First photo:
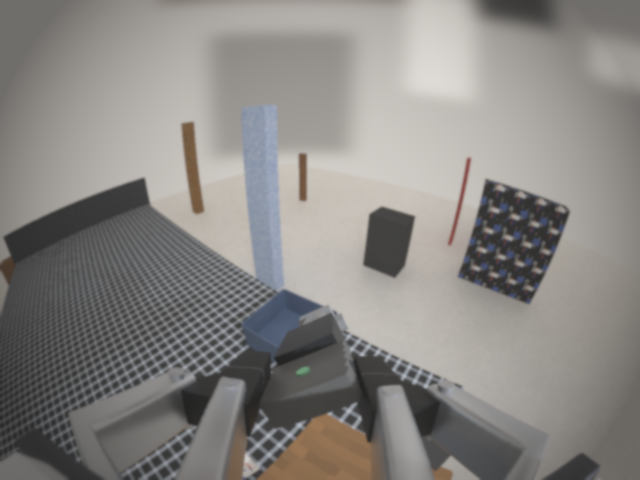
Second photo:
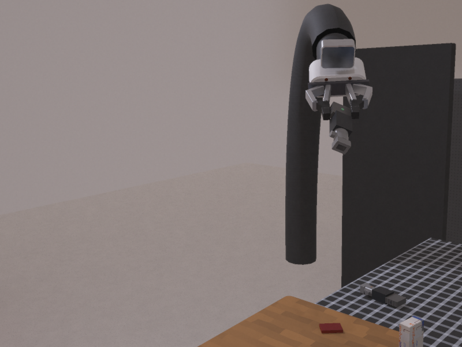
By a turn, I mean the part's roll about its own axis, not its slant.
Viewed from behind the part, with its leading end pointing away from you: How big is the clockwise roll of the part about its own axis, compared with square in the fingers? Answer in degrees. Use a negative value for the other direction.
-28

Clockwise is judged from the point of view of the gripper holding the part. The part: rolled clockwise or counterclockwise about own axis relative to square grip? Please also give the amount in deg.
counterclockwise, 28°

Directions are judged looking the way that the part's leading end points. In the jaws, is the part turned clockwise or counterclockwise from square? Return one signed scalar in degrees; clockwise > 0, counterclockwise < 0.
-28

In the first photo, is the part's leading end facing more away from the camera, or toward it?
away

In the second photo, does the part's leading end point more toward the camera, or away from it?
toward

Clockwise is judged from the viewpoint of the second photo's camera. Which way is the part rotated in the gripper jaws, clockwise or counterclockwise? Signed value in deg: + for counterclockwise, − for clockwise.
-28
